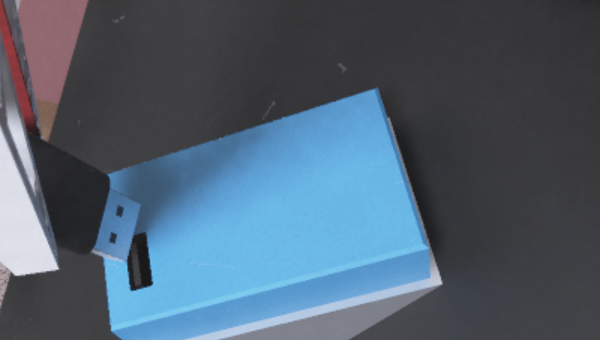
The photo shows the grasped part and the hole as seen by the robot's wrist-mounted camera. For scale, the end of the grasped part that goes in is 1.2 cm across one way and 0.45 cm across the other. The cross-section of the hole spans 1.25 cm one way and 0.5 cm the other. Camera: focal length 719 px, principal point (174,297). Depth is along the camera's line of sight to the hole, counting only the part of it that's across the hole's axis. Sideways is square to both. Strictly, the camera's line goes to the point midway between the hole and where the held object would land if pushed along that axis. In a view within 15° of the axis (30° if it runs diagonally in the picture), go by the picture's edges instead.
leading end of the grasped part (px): (125,231)
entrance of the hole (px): (138,261)
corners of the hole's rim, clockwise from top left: (123,238), (146,231), (153,285), (130,291)
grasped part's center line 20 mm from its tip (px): (56,200)
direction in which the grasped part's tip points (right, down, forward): [0.56, 0.20, 0.81]
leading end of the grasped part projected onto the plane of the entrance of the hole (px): (136,244)
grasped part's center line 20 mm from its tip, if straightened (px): (81,181)

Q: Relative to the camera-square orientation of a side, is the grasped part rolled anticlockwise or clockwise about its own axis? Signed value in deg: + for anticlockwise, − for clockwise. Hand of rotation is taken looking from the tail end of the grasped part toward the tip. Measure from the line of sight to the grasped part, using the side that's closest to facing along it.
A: 13

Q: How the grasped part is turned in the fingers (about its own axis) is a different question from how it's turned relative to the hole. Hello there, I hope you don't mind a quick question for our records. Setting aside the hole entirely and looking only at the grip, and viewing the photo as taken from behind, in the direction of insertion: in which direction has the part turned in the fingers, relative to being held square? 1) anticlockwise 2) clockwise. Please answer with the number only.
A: 2

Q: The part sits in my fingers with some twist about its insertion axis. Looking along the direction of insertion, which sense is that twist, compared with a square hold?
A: Clockwise

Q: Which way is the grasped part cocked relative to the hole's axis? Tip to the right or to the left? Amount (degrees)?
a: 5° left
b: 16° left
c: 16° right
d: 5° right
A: c

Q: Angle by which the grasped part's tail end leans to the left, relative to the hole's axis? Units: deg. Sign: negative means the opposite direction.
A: 16

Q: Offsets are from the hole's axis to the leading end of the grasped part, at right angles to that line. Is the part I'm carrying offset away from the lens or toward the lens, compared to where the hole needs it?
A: It's offset away from the lens.

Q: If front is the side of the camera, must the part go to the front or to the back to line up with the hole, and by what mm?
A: To the front, 3.3 mm.

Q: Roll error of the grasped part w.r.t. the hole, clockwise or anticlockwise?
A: clockwise

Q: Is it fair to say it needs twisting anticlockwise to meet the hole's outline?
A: Yes
